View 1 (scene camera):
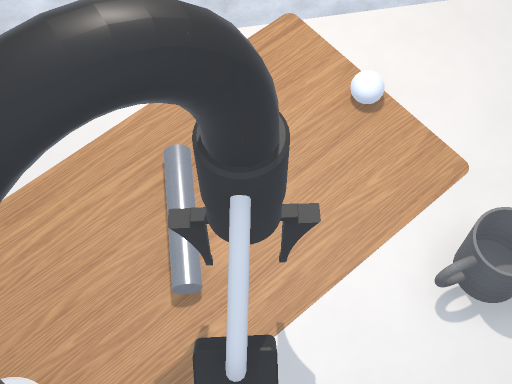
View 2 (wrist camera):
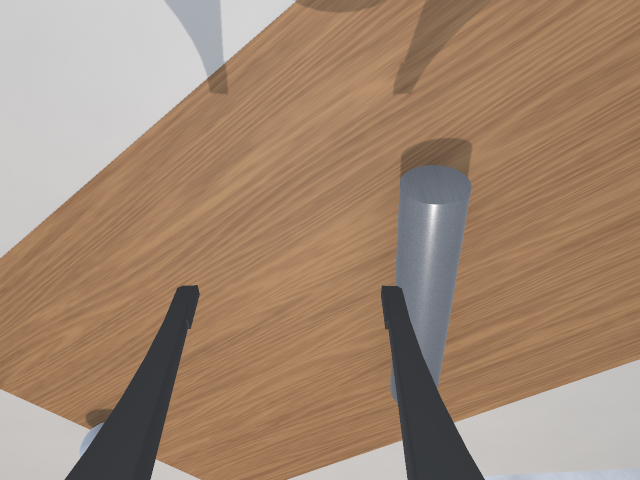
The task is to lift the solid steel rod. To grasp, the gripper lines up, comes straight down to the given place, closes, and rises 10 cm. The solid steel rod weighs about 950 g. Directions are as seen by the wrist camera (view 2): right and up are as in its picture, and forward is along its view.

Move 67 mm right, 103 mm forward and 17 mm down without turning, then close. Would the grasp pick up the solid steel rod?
Yes
